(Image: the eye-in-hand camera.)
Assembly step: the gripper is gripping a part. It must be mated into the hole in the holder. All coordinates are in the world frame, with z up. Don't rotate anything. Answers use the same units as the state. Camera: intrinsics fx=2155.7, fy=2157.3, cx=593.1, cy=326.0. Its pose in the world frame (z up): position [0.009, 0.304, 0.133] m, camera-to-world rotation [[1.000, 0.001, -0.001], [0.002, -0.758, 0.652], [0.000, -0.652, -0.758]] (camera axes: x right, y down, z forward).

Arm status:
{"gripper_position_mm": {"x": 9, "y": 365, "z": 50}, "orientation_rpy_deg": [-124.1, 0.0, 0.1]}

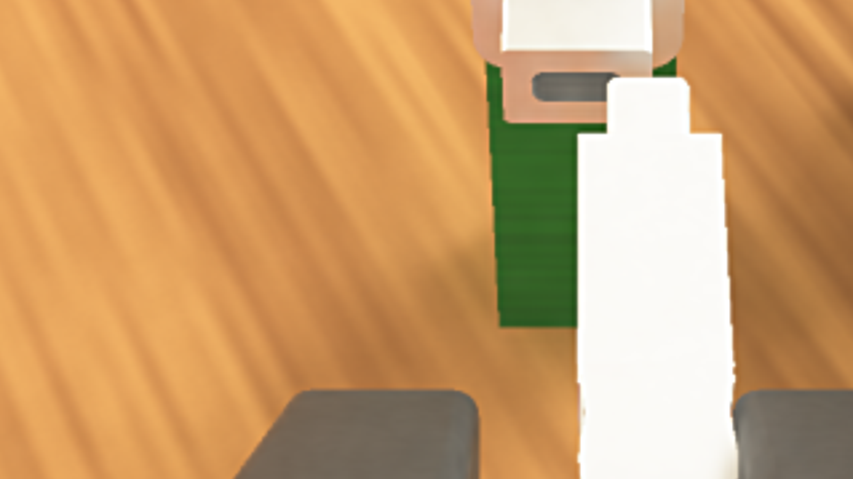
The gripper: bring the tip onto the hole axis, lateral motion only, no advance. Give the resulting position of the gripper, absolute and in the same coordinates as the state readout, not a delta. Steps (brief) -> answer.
Now at {"x": 9, "y": 365, "z": 50}
Move by {"x": -4, "y": 0, "z": -1}
x: 9 - 4 = 5
y: 365 + 0 = 365
z: 50 - 1 = 49
Final answer: {"x": 5, "y": 365, "z": 49}
